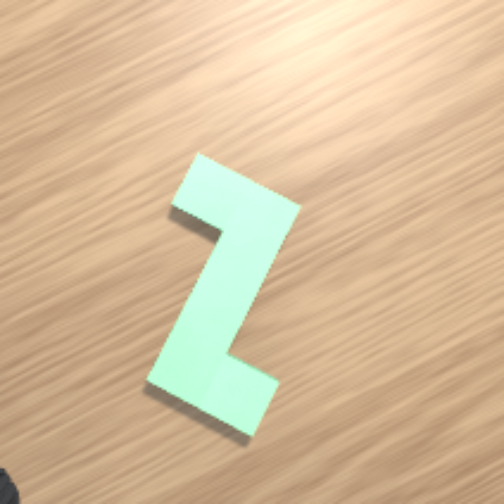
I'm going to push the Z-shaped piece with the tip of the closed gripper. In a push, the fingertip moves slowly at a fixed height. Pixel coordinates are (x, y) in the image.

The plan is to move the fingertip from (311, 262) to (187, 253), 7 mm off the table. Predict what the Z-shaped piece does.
It slides, and turns counterclockwise by about 40° (seen from above).
